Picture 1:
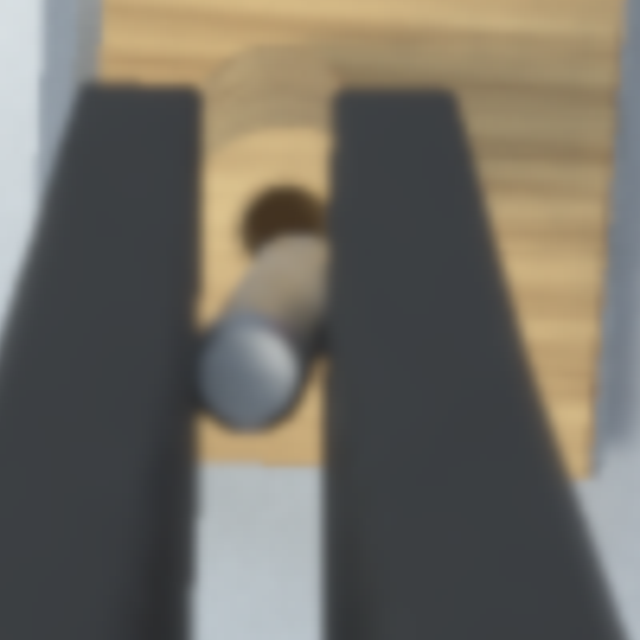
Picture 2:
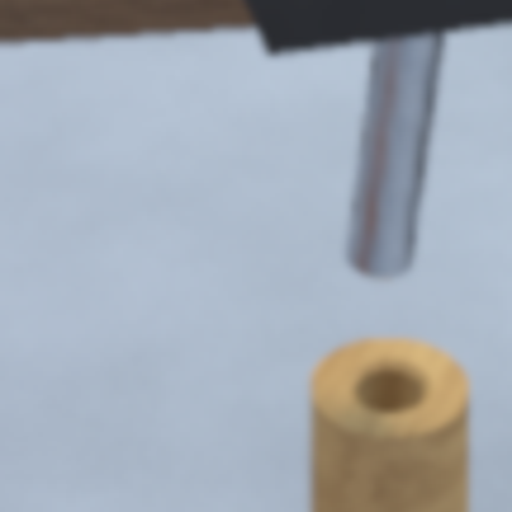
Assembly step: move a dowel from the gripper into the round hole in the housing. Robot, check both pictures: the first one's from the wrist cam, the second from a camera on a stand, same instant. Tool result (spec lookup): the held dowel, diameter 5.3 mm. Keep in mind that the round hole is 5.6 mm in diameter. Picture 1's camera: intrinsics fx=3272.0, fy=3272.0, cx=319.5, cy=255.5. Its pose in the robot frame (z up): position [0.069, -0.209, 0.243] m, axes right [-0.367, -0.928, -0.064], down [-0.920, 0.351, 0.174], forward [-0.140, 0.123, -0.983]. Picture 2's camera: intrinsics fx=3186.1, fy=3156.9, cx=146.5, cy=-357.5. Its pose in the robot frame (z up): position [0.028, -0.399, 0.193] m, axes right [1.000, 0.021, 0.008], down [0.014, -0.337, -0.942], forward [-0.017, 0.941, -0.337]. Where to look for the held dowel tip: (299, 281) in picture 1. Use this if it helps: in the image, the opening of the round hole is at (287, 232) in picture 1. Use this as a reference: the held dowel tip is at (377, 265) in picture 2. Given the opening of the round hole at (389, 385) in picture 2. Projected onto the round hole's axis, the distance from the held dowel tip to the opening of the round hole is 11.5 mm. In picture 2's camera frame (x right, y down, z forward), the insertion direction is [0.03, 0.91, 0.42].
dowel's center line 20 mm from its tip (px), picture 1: (279, 317)
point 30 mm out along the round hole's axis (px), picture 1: (300, 336)
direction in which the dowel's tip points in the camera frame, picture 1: [0.04, -0.08, 1.00]
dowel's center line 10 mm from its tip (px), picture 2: (393, 155)
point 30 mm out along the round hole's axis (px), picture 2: (388, 60)
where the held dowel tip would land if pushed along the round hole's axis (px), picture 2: (378, 386)
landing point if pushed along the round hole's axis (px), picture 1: (294, 245)
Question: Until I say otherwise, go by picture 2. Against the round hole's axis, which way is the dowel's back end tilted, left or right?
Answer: right
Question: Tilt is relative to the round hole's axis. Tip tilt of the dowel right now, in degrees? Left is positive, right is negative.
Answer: +7°
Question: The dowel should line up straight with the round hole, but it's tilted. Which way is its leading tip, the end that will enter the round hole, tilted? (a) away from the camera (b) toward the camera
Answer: b
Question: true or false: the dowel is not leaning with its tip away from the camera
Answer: true
